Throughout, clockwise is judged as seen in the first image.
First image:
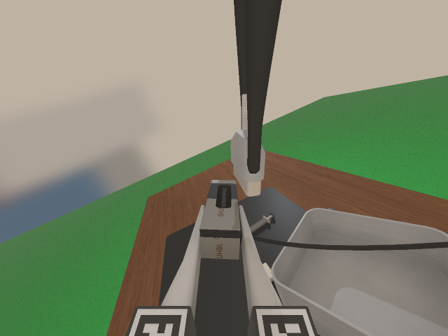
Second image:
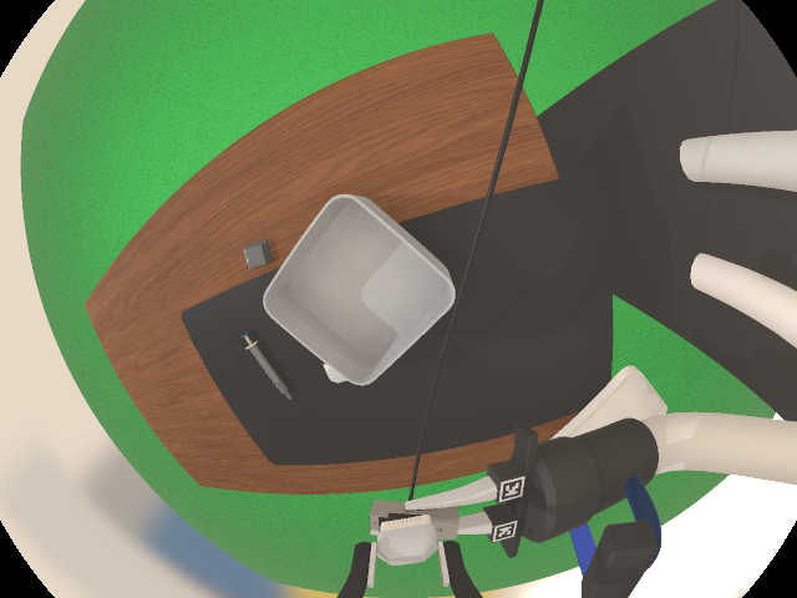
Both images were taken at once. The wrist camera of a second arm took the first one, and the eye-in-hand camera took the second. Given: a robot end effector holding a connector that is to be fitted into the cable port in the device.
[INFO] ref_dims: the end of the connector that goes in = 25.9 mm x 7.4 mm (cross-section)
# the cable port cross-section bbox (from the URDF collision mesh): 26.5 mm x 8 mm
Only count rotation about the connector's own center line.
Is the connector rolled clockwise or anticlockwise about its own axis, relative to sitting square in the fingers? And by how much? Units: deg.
Anticlockwise, 14 degrees
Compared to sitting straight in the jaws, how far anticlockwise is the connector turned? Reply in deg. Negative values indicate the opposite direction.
14
